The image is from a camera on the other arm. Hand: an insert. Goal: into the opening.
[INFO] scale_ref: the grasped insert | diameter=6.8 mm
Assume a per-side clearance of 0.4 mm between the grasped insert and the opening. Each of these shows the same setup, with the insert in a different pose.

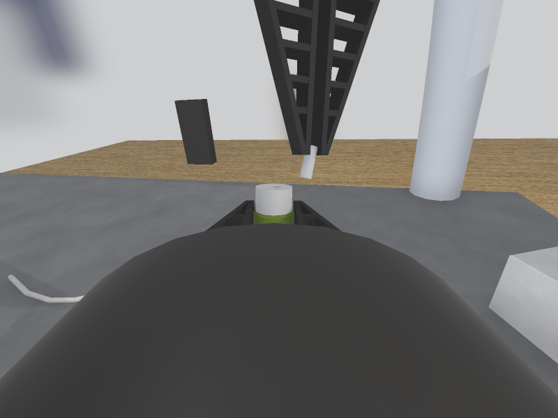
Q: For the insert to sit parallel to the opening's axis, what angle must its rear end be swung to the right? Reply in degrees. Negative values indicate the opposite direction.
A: -10
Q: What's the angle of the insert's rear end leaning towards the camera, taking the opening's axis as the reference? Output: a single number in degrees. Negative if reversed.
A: -12
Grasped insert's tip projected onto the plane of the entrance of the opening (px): (305, 183)

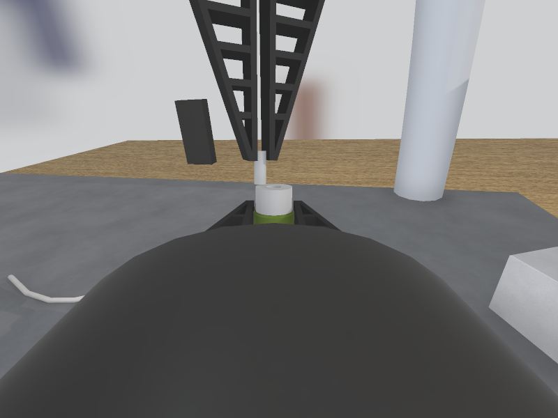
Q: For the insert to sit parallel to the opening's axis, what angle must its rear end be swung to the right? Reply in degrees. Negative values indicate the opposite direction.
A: -1
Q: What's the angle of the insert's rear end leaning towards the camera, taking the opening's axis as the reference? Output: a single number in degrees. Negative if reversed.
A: -3
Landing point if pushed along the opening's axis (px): (260, 184)

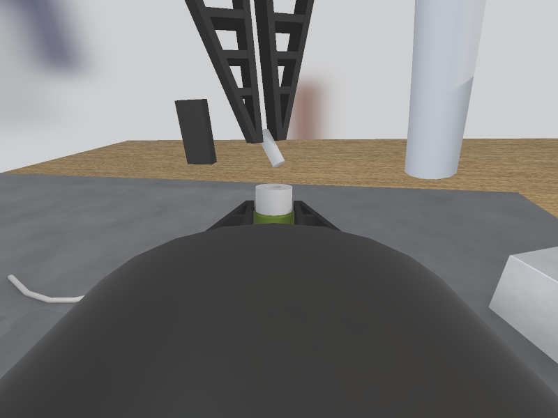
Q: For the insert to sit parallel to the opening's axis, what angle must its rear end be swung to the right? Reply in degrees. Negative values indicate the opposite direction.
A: 28
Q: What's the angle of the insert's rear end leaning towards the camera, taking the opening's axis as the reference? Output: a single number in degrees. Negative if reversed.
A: -17
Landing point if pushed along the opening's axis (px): (278, 189)

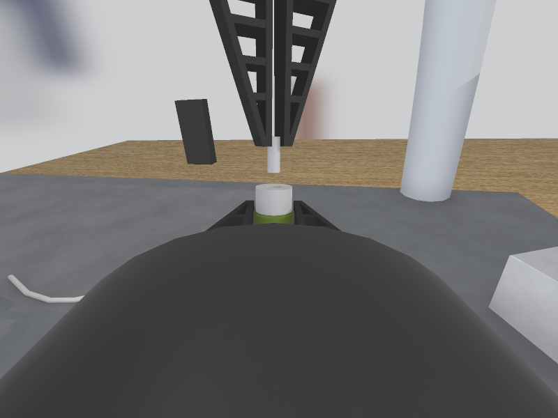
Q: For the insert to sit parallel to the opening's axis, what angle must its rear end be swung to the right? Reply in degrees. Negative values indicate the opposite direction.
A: 0
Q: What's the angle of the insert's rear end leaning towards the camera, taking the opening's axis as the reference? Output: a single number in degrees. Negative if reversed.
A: 0
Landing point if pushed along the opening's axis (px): (273, 186)
